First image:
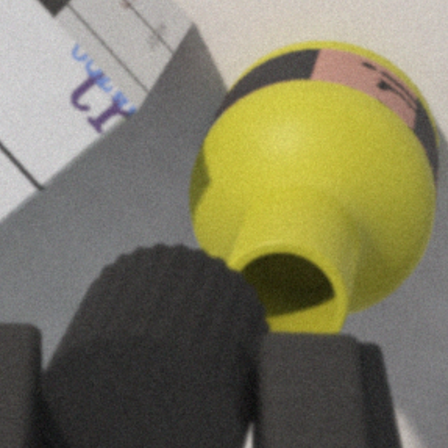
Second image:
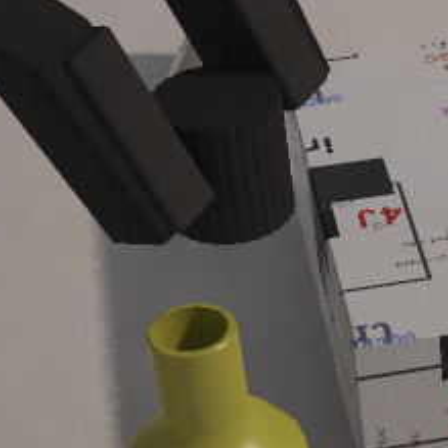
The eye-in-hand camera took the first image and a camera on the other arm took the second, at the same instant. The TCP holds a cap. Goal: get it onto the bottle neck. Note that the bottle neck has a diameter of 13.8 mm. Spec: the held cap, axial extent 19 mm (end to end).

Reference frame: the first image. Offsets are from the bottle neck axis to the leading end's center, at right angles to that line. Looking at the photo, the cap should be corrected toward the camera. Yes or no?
No

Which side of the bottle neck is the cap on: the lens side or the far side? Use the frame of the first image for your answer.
the lens side
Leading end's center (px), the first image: (174, 332)
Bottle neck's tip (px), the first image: (283, 300)
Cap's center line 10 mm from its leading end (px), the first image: (154, 382)
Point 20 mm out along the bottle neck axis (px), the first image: (259, 392)
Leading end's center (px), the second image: (232, 209)
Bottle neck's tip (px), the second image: (191, 328)
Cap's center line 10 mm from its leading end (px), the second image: (223, 151)
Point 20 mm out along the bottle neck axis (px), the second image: (170, 219)
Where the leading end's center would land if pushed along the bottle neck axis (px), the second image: (248, 307)
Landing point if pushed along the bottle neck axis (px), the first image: (205, 255)

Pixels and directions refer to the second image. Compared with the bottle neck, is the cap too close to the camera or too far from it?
Too far

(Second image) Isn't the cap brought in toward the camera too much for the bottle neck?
No
